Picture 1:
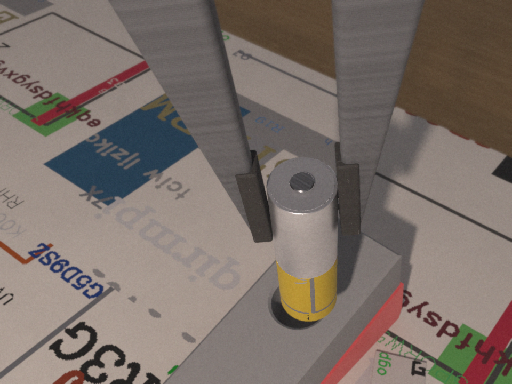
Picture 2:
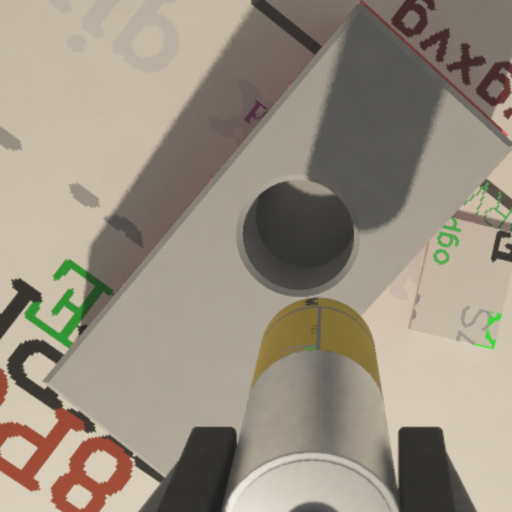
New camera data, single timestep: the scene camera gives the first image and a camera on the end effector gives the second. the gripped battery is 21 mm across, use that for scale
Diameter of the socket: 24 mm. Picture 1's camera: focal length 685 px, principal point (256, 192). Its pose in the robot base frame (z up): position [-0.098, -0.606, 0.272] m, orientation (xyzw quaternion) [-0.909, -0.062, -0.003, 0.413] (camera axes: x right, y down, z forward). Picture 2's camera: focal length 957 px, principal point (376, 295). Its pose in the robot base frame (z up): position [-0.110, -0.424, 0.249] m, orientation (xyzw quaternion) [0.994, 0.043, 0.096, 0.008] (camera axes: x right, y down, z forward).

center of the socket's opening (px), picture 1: (298, 301)
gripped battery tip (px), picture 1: (308, 296)
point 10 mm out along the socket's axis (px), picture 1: (296, 290)
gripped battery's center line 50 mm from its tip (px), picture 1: (304, 222)
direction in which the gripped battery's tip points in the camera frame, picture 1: [0.09, 0.59, 0.80]
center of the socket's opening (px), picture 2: (298, 236)
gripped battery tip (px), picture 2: (317, 352)
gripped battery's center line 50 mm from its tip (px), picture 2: (313, 465)
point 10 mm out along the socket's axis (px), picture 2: (294, 245)
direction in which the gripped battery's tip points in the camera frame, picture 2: [-0.05, -0.24, 0.97]
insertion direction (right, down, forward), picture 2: [0.00, -0.24, 0.97]
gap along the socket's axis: 33 mm
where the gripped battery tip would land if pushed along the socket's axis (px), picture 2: (327, 306)
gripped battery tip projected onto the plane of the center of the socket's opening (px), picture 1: (314, 333)
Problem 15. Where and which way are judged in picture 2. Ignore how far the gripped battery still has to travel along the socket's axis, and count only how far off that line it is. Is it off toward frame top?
No
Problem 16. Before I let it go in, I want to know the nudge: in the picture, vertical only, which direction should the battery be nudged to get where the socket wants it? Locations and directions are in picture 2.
Up
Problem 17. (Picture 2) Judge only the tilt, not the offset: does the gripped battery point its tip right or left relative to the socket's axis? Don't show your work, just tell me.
left
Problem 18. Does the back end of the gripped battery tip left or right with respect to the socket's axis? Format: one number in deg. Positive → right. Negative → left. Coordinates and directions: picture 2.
3
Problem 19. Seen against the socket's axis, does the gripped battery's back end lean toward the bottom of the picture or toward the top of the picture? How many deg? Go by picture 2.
0°
